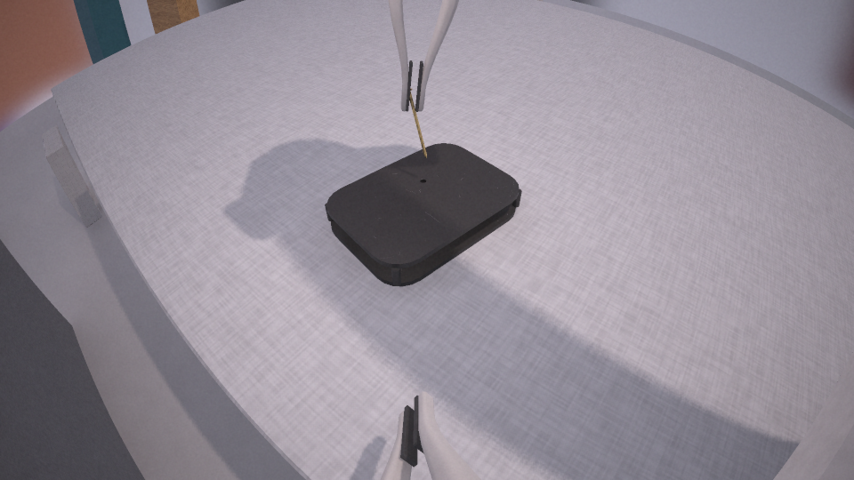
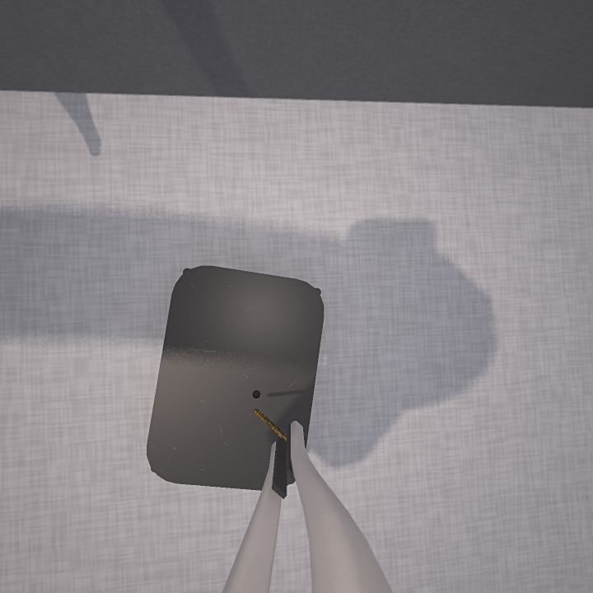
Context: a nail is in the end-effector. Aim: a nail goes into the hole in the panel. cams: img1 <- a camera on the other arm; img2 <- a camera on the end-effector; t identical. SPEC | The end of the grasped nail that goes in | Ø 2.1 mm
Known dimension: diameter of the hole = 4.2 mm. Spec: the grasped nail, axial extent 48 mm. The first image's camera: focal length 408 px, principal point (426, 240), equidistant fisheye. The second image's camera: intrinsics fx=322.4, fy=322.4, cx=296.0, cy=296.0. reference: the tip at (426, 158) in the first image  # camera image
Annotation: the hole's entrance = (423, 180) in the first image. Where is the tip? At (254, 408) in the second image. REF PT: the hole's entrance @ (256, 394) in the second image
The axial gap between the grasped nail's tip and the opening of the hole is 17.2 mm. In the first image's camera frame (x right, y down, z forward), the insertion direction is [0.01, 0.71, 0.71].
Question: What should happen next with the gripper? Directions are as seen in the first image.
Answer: Tilt the nail's tail end 13 degrees to the right and 17 degrees toward the viewer, pivoting on its tip. Move the nail 2.3 mm to the left and 1.7 mm toward the viewer. Then slide it straight in.
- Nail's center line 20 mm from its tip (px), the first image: (419, 130)
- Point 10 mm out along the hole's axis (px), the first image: (423, 168)
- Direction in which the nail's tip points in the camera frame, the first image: [0.24, 0.86, 0.46]
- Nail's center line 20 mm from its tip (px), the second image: (270, 423)
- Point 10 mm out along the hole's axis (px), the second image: (256, 399)
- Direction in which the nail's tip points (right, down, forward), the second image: [-0.46, -0.02, 0.89]
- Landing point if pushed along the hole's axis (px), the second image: (255, 399)
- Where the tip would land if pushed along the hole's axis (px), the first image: (426, 179)
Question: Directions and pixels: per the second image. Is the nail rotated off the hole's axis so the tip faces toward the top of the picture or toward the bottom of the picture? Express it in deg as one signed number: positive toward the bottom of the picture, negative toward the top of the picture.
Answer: -4
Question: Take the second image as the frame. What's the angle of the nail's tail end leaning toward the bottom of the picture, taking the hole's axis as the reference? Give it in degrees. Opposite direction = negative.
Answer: 4
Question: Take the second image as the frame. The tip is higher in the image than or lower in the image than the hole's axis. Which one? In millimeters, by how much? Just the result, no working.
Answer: Lower, 2.8 mm
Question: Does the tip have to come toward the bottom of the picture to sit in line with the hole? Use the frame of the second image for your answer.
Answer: No
